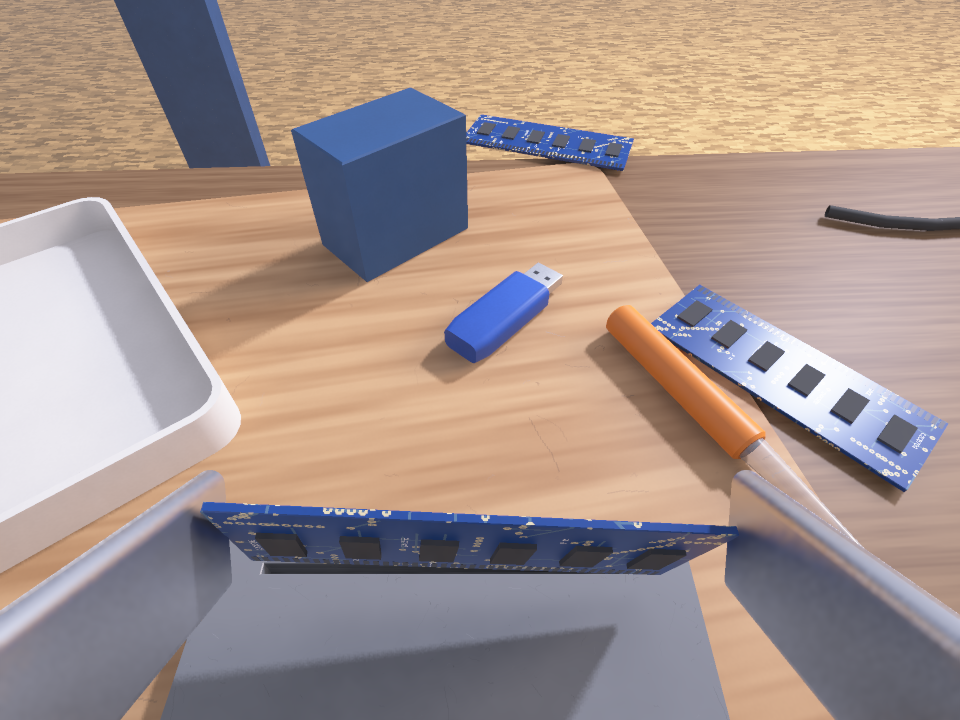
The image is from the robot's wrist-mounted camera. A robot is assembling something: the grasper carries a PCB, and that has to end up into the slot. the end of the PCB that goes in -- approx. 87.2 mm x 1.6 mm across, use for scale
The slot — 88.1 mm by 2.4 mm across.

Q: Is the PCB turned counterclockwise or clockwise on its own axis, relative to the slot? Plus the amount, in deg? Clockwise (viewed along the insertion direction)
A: 0 deg
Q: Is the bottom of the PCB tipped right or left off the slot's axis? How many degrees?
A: left, 6 deg
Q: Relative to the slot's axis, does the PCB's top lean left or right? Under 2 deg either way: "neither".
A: right
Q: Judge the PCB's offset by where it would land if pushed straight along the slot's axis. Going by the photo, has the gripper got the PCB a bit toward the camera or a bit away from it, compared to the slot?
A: A bit toward the camera, 5.1 mm.
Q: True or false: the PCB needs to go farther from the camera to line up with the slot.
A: True
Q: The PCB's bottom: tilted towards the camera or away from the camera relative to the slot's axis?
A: away
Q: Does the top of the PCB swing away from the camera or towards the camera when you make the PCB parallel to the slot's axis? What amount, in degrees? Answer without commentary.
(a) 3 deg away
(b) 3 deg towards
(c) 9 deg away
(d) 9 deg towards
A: c
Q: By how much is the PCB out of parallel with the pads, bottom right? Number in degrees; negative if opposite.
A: -7
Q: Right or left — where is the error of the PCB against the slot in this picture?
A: Right
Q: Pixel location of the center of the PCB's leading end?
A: (463, 564)
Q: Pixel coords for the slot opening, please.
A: (444, 568)
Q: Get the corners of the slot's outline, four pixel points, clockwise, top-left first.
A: (269, 563), (620, 563), (622, 573), (266, 573)
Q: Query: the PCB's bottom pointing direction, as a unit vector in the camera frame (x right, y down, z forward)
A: [-0.12, 0.54, 0.83]
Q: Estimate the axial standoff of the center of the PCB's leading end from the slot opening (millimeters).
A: 15.1 mm
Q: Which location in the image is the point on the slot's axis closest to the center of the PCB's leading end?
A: (440, 544)
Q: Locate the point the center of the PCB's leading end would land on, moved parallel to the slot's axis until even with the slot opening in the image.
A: (465, 587)
